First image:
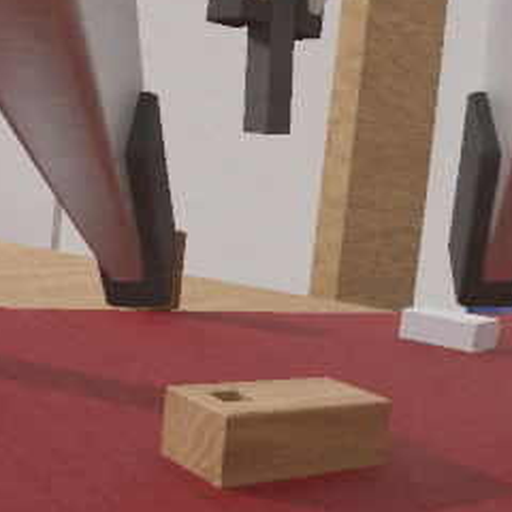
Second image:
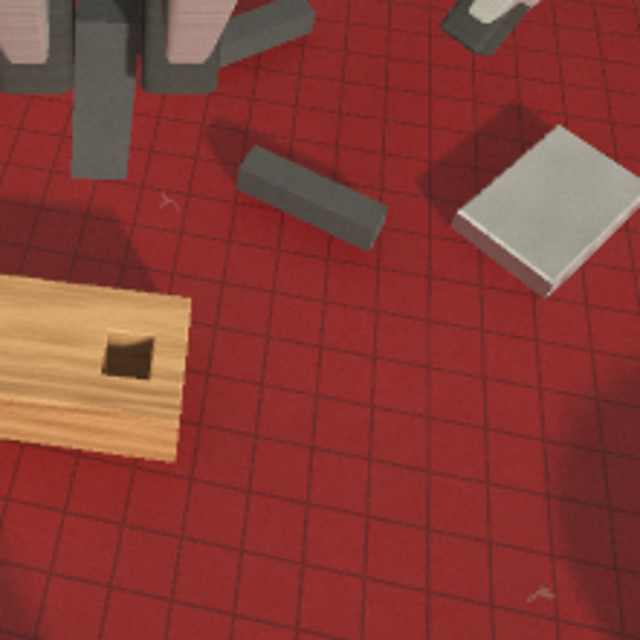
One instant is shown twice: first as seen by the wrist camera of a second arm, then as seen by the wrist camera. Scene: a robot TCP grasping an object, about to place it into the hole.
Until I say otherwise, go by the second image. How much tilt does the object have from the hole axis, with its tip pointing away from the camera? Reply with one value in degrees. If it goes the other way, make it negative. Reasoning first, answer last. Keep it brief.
If it were straight, the object would be seen about 39° from end-on
It's seen about 36° from end-on
Its tail end leans 39 - 36 = 3° closer to the camera, so its tip points farther from the camera
So: +3
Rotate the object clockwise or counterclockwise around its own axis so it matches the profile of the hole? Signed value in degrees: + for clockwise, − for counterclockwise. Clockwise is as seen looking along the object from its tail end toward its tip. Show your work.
Across its tip, its midline runs from (71, 155) to (125, 157)
Matched to the hole, that would run from (72, 152) to (125, 160)
So it's rolled about 8° counterclockwise
So: +8
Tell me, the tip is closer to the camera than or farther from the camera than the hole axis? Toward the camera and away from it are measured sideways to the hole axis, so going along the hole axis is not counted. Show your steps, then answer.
The second image: tip at (98, 156), hole at (127, 354)
The first image: tip at (266, 133), hole at (231, 395)
Let g be the gap along the axis, d the offset away from the second image's camera, and s the offset to the right in the second image
s ≈ -4.8 mm
In the second image it looks 26.1 mm out along the axis: 0.48 g + 0.88 d + 0.02 s = 26.1
In the first image it looks 58.8 mm out along the axis: 0.97 g - 0.17 d - 0.16 s = 58.8
Solving: g = 59.4 mm, d = -2.6 mm
So: closer
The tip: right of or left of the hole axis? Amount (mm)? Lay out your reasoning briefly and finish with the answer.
Tip at (98, 156), hole at (127, 354)
Gap along the axis ≈ 59.3 mm
Pushed straight in, it lands at (100, 367)
Its miss has a component of 27.2 px left
Scale that way ≈ 5.61 px/mm
Offset = 27.2 / 5.61 = 4.8 mm
So: left, 4.8 mm
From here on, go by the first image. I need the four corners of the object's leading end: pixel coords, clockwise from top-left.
(243, 132), (266, 131), (290, 134), (266, 134)
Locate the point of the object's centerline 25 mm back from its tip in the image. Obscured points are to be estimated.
(271, 23)
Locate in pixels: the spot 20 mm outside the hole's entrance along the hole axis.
(240, 308)
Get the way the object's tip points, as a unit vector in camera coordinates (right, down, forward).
[-0.04, 1.00, 0.08]
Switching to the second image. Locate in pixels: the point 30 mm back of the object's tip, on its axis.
(108, 7)
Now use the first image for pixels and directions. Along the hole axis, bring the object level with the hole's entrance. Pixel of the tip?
(238, 391)
